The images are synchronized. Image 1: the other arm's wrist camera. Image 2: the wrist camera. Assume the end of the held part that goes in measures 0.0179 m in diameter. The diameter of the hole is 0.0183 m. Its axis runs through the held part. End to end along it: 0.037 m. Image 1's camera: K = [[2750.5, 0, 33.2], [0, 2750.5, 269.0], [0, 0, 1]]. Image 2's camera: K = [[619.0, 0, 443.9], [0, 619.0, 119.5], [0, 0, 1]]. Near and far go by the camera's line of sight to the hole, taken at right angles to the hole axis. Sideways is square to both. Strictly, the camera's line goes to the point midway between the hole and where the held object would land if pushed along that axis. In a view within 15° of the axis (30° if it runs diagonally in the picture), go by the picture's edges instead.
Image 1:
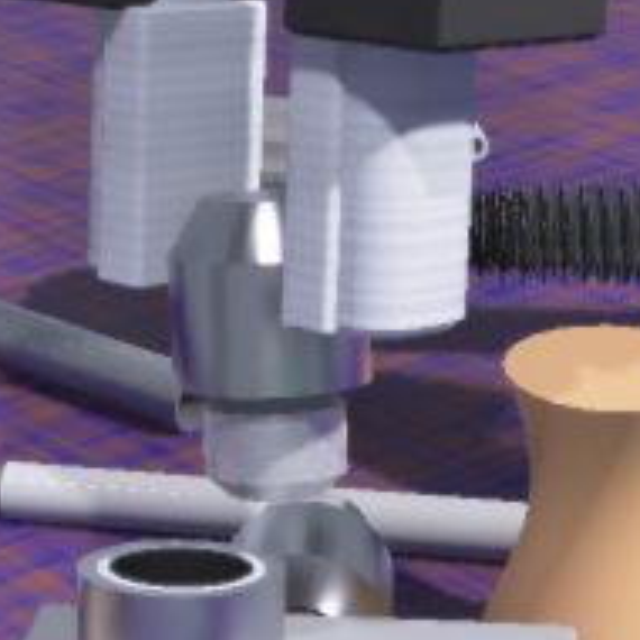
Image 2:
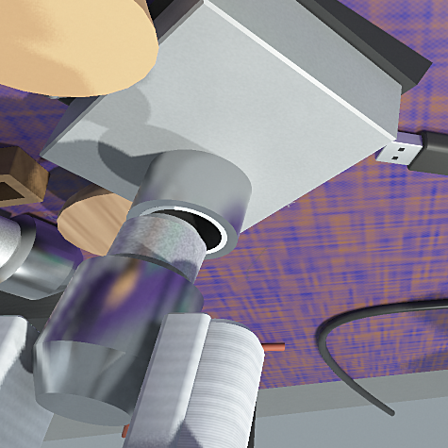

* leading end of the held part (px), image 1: (277, 491)
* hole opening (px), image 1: (181, 567)
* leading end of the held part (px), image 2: (169, 230)
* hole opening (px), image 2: (182, 231)
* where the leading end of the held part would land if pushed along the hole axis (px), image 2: (181, 199)
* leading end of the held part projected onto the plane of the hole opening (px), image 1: (276, 554)
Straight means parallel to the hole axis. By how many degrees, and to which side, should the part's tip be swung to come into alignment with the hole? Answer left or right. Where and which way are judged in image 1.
3 degrees, left
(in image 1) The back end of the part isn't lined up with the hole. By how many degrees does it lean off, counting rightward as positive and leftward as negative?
-3°
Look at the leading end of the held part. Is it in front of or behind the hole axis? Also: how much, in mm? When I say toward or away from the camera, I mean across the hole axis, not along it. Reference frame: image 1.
6.5 mm behind
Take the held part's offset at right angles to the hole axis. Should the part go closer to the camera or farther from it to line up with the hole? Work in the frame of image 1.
Closer
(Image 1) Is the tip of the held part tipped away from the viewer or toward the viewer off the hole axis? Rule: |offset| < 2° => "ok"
toward
